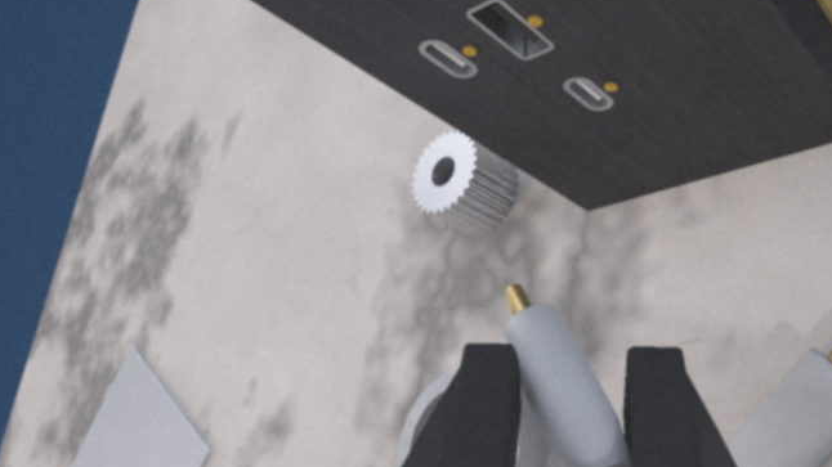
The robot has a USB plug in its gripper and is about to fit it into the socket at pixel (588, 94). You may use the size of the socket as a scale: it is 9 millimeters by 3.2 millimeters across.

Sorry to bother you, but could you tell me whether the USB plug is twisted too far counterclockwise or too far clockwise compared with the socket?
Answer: Clockwise
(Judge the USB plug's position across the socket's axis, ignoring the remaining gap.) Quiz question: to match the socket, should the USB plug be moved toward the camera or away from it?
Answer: Away from it
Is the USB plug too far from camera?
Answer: No
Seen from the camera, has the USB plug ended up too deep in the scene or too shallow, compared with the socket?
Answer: Too shallow
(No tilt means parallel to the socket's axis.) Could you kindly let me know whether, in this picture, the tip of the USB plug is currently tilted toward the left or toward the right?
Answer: The tip is tilted toward the left.
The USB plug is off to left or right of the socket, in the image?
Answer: Left
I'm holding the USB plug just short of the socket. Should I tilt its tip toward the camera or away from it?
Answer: Toward the camera.
